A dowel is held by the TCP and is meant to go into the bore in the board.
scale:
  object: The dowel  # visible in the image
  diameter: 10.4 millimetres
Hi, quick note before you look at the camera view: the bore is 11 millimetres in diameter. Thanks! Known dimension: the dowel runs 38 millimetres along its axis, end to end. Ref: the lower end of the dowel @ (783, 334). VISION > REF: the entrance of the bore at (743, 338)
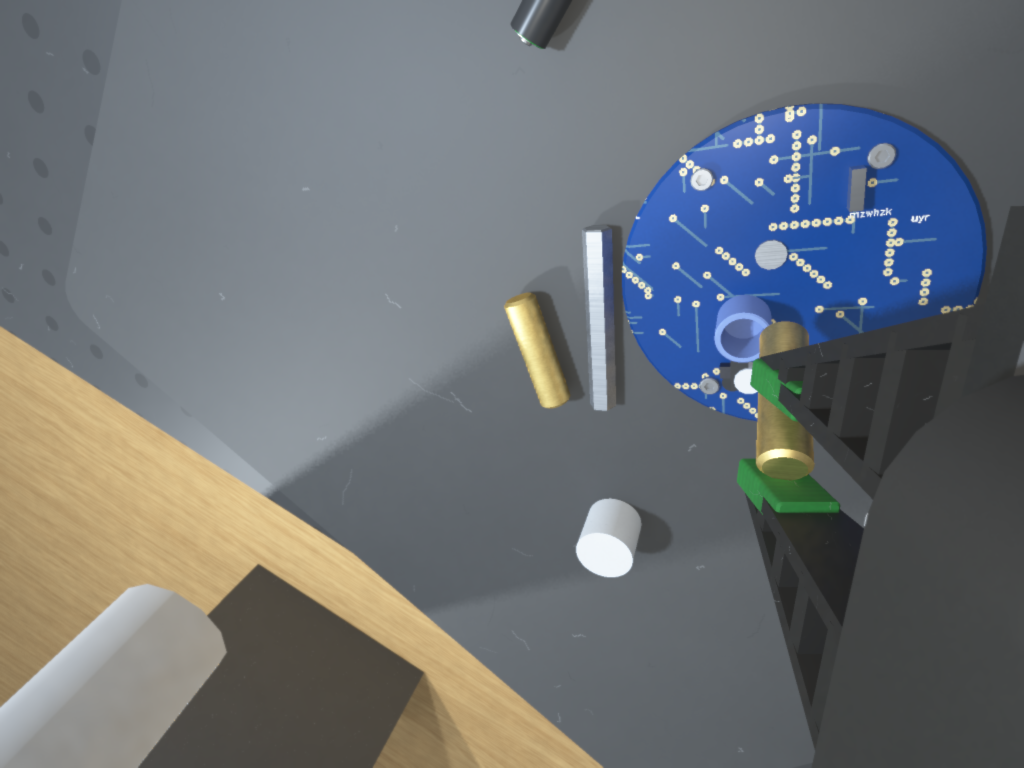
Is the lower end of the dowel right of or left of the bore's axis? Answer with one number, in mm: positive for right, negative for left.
9.2
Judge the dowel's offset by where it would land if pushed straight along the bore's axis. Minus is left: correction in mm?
-9.2 mm
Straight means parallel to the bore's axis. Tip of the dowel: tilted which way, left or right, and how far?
2° to the right
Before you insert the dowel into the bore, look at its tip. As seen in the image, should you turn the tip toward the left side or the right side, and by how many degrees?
The left side, 2 degrees
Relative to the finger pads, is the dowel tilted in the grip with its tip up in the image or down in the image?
up
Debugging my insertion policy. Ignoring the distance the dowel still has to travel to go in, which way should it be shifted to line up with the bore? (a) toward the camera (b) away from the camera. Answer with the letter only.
b
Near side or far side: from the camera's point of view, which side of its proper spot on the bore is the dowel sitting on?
Near side
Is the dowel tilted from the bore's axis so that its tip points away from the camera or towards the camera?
towards
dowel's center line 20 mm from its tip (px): (784, 399)
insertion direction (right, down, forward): [0.34, -0.46, 0.82]
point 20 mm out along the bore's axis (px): (741, 373)
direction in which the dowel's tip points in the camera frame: [0.28, -0.75, 0.60]
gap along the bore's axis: 8.2 mm
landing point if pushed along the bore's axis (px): (782, 321)
